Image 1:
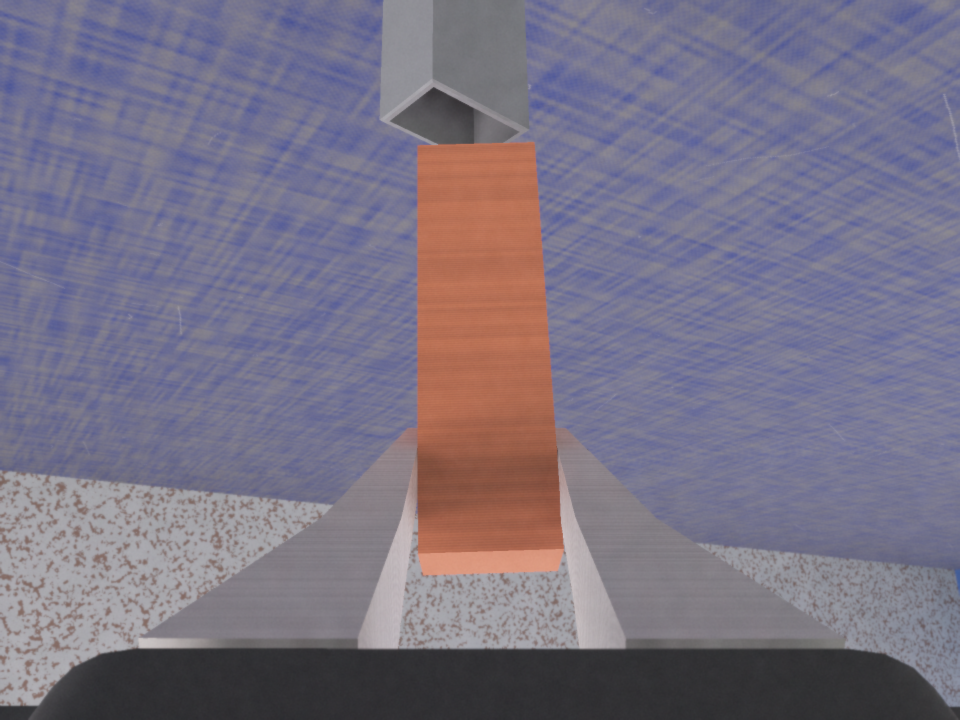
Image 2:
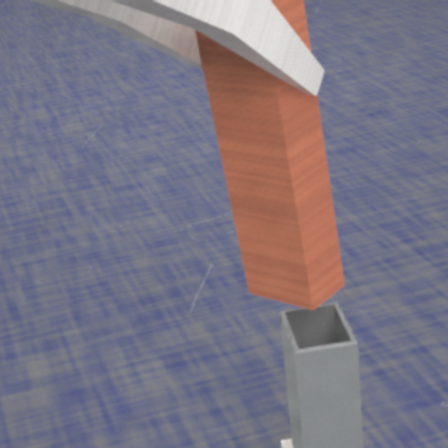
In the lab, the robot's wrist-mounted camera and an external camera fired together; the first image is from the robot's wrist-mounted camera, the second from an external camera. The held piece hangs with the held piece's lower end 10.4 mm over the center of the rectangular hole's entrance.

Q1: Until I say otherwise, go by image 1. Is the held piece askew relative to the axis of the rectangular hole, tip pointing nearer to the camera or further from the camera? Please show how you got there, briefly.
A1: If it were straight, the held piece would be seen about 57° from end-on
It's seen about 52° from end-on
Its rear end leans 57 - 52 = 5° nearer to the camera, so its tip points further from the camera
Answer: Further

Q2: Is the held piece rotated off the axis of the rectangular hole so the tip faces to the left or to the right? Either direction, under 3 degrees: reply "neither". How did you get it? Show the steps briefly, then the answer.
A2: Tip at (476, 166)
50 mm back along its center line: (485, 418)
If it were straight, that would be at (479, 428)
The difference has a component of 5.4 px to the right
At about 6.18 px/mm, that's 5.4 / 6.18 = 0.9 mm
Its rear end leans asin(0.9 / 50) = 1° that way, so its tip points to the left
Answer: neither

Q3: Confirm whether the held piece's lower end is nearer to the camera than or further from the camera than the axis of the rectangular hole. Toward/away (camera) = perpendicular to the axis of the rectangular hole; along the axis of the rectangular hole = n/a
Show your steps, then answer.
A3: Image 1: tip at (476, 166), rectangular hole at (455, 126)
Image 2: tip at (296, 289), rectangular hole at (317, 325)
Let g be the gap along the axis, d the offset away from image 1's camera, and s the offset to the right in image 1
s ≈ 3.9 mm
In image 1 it looks 7.2 mm out along the axis: 0.82 g + 0.57 d - 0.01 s = 7.2
In image 2 it looks -4.4 mm across the axis (right is positive): 0.65 d - 0.76 s = -4.4
Solving: g = 10.4 mm, d = -2.2 mm
Answer: Nearer

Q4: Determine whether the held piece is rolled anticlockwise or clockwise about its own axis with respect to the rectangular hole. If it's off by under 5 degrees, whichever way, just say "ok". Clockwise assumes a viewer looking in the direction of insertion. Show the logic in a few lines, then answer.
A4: Across its tip, its midline runs from (419, 168) to (532, 165)
Matched to the rectangular hole, that would run from (431, 143) to (517, 188)
So it's rolled about 41° anticlockwise
Answer: Anticlockwise

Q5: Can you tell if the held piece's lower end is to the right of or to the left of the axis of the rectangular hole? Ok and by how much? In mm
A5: Right, 3.9 mm
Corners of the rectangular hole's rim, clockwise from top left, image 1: (389, 121), (433, 86), (519, 131), (474, 161)
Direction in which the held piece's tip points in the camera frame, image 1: [-0.03, -0.90, 0.44]
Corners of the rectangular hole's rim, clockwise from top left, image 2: (284, 312), (334, 304), (351, 340), (298, 349)
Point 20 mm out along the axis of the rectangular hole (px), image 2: (311, 253)
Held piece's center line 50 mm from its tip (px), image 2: (262, 95)
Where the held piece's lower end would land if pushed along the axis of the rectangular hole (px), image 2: (299, 326)
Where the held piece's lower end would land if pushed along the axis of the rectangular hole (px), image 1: (475, 119)
